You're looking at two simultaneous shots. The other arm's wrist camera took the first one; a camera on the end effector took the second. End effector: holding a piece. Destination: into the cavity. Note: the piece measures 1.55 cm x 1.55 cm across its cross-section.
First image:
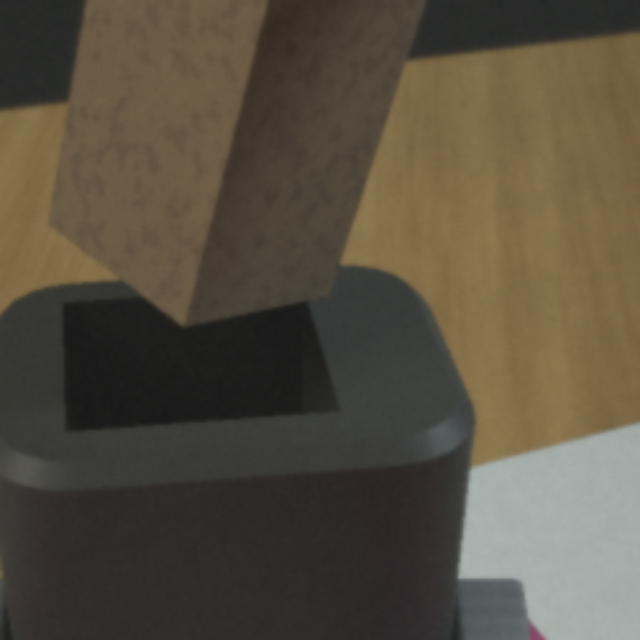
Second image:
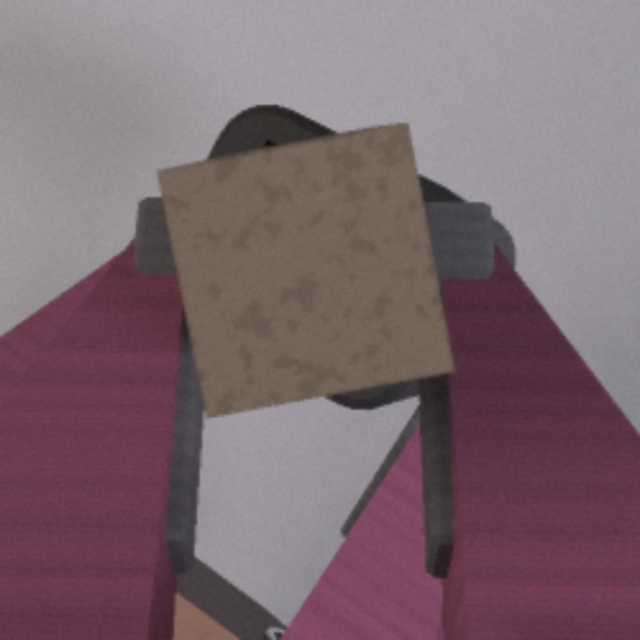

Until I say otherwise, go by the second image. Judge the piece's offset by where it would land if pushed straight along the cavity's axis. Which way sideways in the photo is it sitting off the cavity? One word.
right
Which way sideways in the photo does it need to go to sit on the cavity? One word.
left
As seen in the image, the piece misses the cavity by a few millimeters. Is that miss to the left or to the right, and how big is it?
To the right, 2.8 mm
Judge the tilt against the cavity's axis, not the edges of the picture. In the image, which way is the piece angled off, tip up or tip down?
Tip up
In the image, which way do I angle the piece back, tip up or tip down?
Tip down
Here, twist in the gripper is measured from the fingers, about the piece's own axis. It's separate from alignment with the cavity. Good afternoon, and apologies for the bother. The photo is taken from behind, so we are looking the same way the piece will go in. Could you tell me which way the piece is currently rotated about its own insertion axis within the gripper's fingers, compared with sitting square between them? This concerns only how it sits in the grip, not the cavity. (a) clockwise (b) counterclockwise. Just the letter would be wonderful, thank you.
b
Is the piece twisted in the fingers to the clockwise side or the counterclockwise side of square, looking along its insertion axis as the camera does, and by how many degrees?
the counterclockwise side, 12 degrees
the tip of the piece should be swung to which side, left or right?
right
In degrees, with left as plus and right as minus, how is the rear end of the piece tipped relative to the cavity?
-14°
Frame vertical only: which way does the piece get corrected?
Toward the bottom
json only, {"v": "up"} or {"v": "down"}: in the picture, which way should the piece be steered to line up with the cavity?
{"v": "down"}
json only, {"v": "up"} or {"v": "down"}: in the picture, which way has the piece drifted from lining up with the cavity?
{"v": "up"}
